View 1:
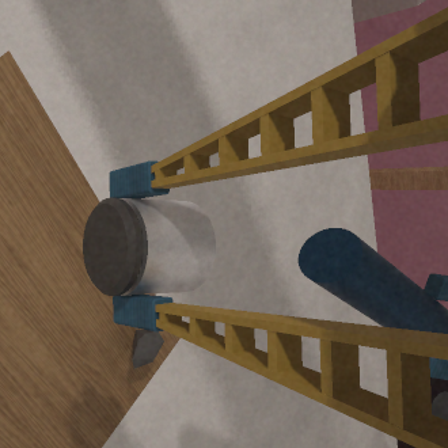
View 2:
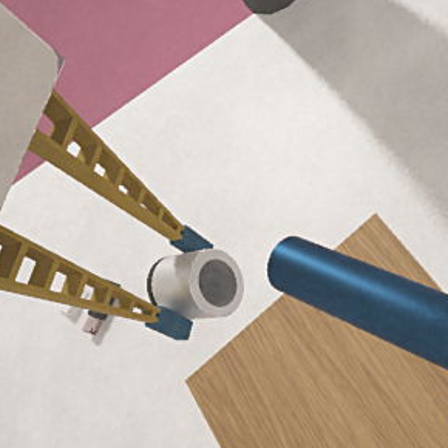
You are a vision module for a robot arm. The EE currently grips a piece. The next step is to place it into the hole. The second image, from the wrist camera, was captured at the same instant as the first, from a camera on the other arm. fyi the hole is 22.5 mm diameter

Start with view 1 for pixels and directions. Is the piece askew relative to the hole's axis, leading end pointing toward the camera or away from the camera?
Toward

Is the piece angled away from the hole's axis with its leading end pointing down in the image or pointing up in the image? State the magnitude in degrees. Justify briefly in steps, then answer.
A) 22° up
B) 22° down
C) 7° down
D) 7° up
Leading end at [328, 255]
50 mm back along its center line: [388, 298]
If it were straight, that would be at [409, 253]
The difference has a component of 44.7 px down in the image
At about 2.37 px/mm, that's 44.7 / 2.37 = 18.9 mm
Its tail end leans asin(18.9 / 50) = 22° that way, so its leading end points up in the image
Answer: A

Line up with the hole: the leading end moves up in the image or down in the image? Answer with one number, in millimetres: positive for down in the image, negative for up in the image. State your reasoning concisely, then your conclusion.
Leading end at [328, 255], hole at [182, 246]
Gap along the axis ≈ 56.2 mm
Pushed straight in, it lands at [211, 256]
Its miss has a component of 10.7 px down in the image
Scale that way ≈ 2.94 px/mm
Offset = 10.7 / 2.94 = 3.6 mm
Answer: -3.6

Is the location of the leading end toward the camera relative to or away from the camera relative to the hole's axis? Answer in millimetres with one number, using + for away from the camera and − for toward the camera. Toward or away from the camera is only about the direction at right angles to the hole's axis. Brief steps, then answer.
View 1: leading end at [328, 255], hole at [182, 246]
View 2: leading end at [289, 264], hole at [218, 283]
Let g be the gap along the axis, d the offset away from view 1's camera, and s the offset downward in view 1
s ≈ 3.6 mm
In view 1 it looks 51.8 mm out along the axis: 0.76 g - 0.65 d + 0.01 s = 51.8
In view 2 it looks 26.7 mm out along the axis: 0.66 g + 0.65 d - 0.38 s = 26.7
Solving: g = 56.2 mm, d = -13.9 mm
Answer: -13.9
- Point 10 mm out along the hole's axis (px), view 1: [204, 246]
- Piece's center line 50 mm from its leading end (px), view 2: [393, 308]
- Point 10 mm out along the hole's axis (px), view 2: [233, 281]
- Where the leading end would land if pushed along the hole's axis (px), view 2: [192, 277]

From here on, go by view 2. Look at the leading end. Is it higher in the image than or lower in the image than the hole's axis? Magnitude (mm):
Higher, 4.1 mm

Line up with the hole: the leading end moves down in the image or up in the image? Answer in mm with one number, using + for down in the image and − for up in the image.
4.1
